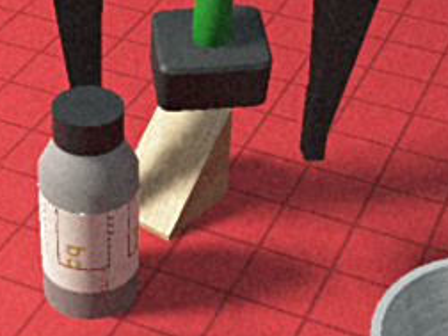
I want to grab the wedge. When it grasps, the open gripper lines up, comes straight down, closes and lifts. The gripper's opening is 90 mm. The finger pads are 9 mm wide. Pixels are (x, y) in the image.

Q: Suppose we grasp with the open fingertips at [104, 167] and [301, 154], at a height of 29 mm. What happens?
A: It slips out of the fingers as they lift.
